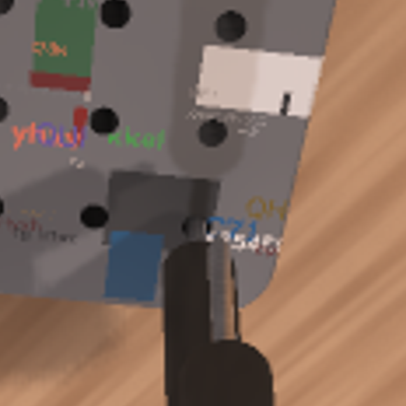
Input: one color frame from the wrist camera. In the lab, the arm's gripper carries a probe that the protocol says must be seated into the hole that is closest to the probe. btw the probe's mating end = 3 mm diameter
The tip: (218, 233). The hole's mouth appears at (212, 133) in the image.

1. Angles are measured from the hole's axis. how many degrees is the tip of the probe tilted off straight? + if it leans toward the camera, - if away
-4°
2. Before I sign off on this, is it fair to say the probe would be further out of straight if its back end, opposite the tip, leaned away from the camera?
No
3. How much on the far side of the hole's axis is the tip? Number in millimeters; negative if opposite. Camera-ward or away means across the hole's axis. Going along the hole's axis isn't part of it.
-0.8
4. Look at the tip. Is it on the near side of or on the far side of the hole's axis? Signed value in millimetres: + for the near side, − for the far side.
0.8
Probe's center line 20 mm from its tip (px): (222, 315)
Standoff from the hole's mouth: 26.3 mm
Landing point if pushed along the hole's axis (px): (210, 128)
